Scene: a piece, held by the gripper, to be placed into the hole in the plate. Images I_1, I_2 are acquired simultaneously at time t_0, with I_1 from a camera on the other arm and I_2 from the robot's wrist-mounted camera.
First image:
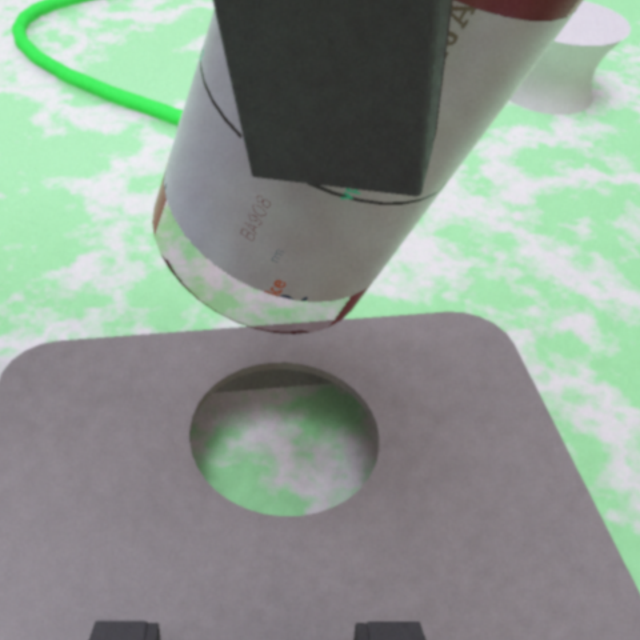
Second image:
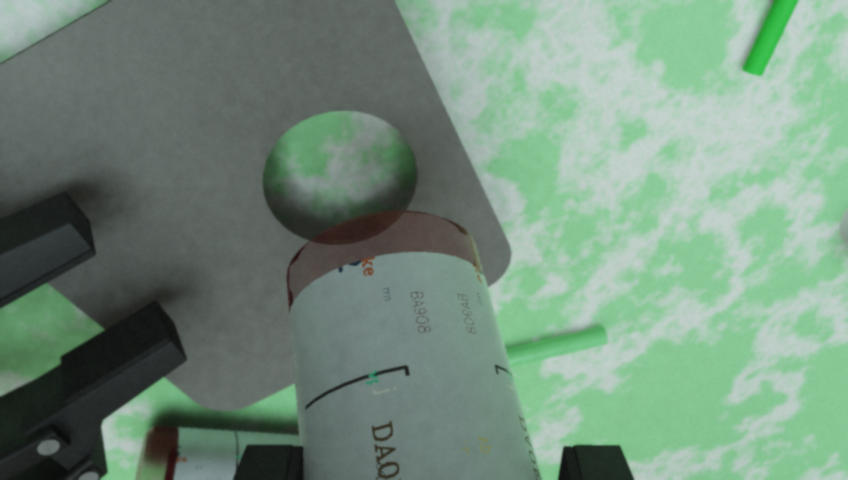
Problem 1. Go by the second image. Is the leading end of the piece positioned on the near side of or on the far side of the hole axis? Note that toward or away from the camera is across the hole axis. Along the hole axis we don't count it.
near side
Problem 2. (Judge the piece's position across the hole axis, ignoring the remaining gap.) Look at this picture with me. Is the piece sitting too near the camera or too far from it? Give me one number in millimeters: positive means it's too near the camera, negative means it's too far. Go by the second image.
+7.5 mm
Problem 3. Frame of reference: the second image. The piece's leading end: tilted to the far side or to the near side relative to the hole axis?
near side
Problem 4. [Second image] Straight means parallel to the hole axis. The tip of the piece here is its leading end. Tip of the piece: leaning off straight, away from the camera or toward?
Toward
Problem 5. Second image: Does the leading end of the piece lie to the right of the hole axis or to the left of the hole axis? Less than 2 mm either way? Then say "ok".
right
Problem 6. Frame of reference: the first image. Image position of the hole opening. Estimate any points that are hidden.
(284, 432)
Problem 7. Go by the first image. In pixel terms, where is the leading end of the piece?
(258, 249)
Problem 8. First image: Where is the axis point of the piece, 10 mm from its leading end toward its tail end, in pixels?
(279, 208)
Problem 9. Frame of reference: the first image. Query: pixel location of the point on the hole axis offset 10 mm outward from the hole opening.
(286, 404)
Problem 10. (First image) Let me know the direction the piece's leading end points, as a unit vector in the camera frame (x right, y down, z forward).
[-0.33, 0.51, 0.80]
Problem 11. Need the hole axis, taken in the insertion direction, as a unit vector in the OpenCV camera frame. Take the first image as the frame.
[-0.01, 0.64, 0.77]
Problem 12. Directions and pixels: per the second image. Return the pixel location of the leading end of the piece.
(381, 261)
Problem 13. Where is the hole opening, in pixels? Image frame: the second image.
(342, 182)
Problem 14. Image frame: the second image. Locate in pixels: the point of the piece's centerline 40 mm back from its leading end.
(417, 457)
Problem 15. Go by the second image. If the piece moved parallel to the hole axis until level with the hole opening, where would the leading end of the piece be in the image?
(352, 155)
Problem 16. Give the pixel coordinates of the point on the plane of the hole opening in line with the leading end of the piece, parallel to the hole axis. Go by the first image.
(253, 411)
